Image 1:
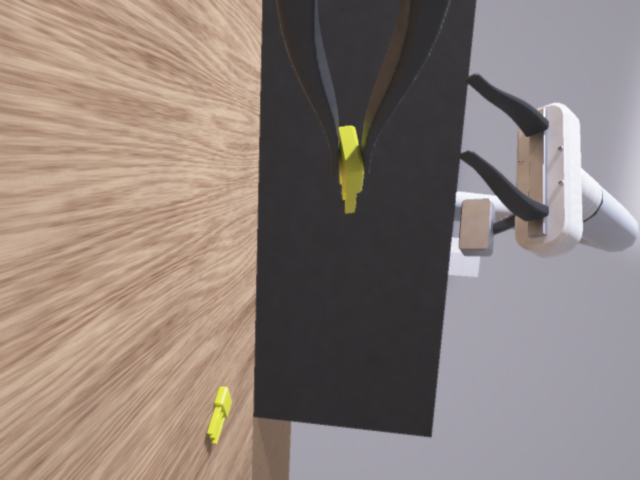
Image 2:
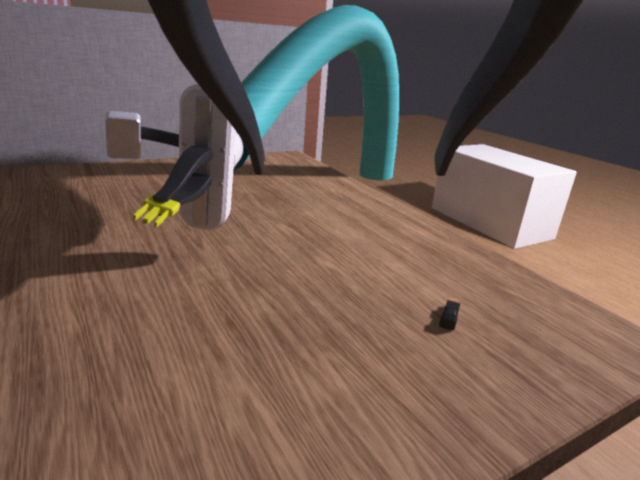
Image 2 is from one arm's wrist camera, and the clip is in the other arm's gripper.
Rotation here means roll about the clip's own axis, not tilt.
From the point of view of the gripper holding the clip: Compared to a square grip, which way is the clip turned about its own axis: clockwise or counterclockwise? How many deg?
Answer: 9° counterclockwise
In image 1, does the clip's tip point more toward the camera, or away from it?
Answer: away
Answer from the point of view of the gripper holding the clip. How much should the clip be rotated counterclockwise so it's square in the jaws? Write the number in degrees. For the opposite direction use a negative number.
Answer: -9
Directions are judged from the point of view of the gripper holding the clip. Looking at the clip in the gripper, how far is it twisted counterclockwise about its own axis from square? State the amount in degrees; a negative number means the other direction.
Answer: 9
